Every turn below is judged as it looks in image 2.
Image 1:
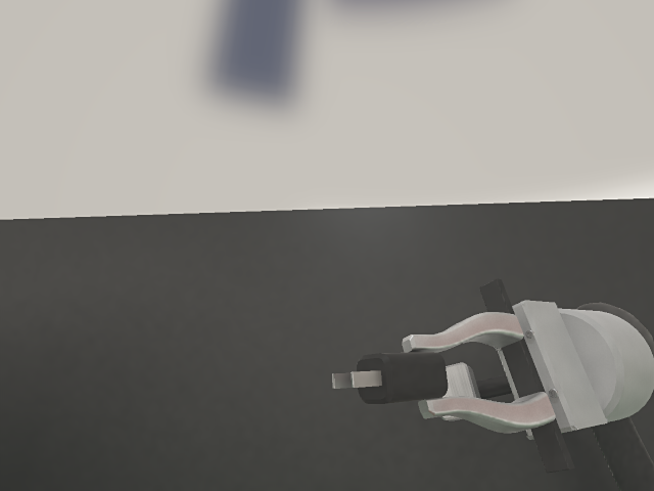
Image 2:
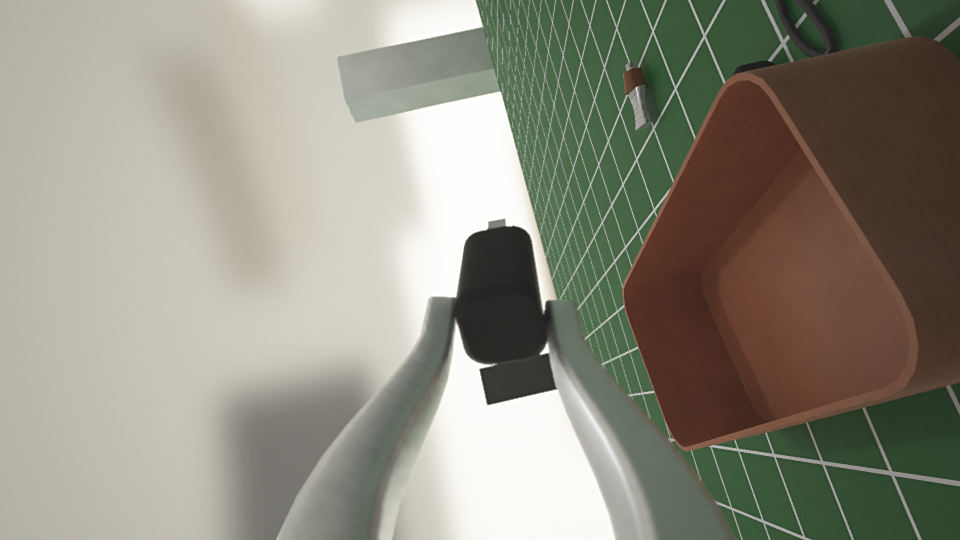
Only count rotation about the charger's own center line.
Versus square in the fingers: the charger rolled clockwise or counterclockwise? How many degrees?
Counterclockwise, 13°
